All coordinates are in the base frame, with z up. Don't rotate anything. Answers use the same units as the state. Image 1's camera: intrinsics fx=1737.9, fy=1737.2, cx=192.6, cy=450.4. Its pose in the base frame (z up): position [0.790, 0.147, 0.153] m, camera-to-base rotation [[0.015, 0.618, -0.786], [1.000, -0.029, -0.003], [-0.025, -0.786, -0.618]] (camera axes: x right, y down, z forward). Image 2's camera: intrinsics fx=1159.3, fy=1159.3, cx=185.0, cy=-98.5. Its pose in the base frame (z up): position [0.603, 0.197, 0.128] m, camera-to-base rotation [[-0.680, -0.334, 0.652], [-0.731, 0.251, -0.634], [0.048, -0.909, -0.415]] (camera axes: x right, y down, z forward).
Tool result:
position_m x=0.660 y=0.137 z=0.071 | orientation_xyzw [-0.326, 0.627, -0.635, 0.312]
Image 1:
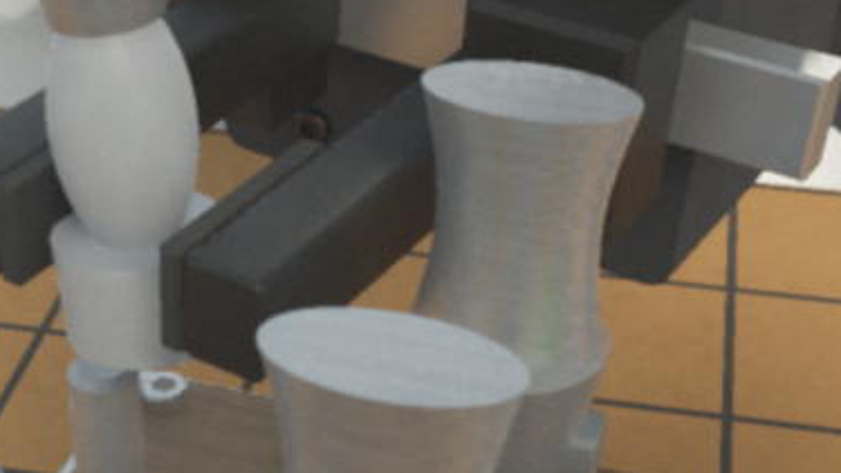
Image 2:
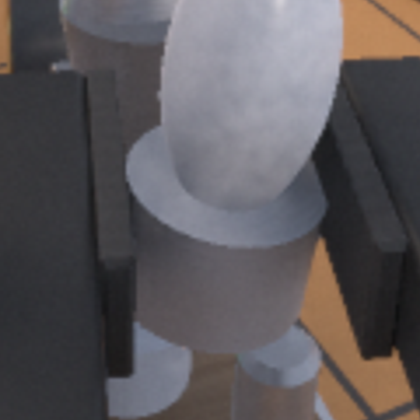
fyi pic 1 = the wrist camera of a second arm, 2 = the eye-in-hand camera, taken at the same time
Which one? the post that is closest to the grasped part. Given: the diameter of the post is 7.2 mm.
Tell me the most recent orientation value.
[-0.326, 0.627, -0.635, 0.312]

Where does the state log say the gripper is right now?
x=0.660 y=0.137 z=0.071

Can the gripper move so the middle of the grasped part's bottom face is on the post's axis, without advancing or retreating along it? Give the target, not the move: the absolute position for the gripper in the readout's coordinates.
x=0.656 y=0.132 z=0.071
